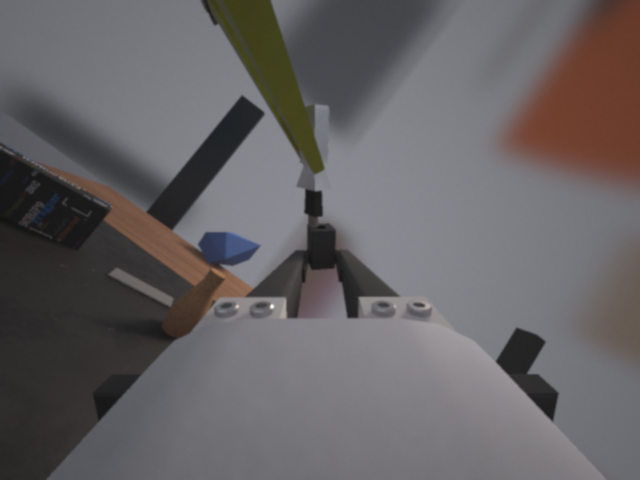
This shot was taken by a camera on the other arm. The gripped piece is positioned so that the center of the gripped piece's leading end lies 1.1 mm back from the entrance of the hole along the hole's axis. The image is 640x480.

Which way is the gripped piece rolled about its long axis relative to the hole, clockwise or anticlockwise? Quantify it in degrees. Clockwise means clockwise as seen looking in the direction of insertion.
Unclear from this view: somewhere between 10° anticlockwise and 49° anticlockwise. I'd look again from closer, or from another side.

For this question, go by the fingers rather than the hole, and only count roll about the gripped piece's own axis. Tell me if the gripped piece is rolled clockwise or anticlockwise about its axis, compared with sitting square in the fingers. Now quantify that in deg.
Hard to tell from this view: probably between 17° anticlockwise and 55° anticlockwise. A closer look or another angle would help.

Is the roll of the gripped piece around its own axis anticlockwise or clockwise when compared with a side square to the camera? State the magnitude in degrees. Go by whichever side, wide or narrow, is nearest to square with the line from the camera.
Hard to tell from this view: somewhere between 11° anticlockwise and 49° anticlockwise. I'd look again from closer, or from another side.

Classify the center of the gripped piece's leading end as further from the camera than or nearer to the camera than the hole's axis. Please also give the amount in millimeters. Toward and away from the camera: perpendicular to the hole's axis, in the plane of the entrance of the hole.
Hard to tell from this view: probably between 7.0 mm nearer and 3.0 mm further. I'd look again from closer, or from another side.
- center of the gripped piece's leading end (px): (313, 225)
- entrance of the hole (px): (321, 227)
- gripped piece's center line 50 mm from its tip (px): (313, 136)
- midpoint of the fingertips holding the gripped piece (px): (315, 170)
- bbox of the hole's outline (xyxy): [315, 225, 326, 229]
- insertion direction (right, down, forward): [-0.01, 0.96, 0.30]
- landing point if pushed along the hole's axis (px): (313, 227)
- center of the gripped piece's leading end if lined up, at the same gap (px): (321, 225)
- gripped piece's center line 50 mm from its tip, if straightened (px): (313, 136)
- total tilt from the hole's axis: 0°
